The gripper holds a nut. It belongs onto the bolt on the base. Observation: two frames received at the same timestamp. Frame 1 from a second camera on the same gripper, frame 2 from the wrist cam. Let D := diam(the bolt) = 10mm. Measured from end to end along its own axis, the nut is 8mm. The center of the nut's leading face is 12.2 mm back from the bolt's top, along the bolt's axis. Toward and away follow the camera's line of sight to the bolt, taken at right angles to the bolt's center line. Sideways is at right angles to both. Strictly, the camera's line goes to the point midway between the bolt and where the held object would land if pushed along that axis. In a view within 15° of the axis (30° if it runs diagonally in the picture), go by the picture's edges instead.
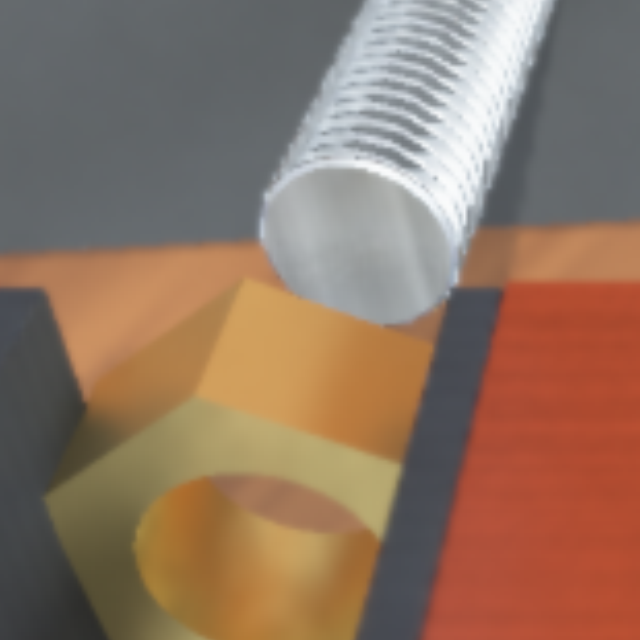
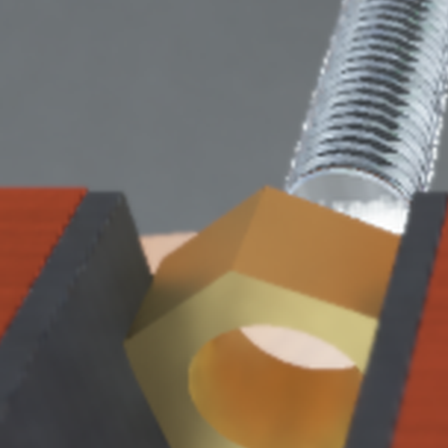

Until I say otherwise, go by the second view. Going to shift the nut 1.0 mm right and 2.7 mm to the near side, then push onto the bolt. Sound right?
Not yet. That move goes the wrong way. Tilt the nut's back end 2° right, pivoting on its leading end. Shift the nut 1.0 mm right and 2.7 mm to the far side. Then slide it straight on.

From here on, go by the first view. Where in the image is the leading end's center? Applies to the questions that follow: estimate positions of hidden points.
x=308, y=444

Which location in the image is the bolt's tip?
x=358, y=248

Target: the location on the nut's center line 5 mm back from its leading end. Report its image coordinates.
x=284, y=516

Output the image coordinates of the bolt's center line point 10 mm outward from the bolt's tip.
x=308, y=365

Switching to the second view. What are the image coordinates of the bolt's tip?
x=348, y=227

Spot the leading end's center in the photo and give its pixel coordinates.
x=311, y=305

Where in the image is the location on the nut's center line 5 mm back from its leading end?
x=294, y=357

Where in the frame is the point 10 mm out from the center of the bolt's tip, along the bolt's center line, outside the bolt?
x=326, y=318

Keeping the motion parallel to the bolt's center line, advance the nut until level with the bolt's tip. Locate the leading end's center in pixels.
x=341, y=193

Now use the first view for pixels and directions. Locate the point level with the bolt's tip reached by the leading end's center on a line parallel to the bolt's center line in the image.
x=367, y=297
